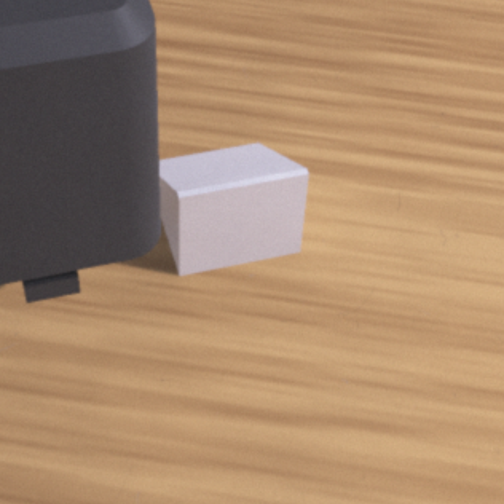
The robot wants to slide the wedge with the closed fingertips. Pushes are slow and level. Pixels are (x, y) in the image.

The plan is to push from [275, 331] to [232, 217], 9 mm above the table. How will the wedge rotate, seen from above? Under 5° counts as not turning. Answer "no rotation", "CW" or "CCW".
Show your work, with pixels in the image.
In the image, it goes mostly up.
The center of mass is at [227, 198]. Projected to the push's height, it's at [226, 202].
The push's line passes through the center of mass.
Pushing up, through the center of mass, slides it with almost no turn.
Answer: no rotation
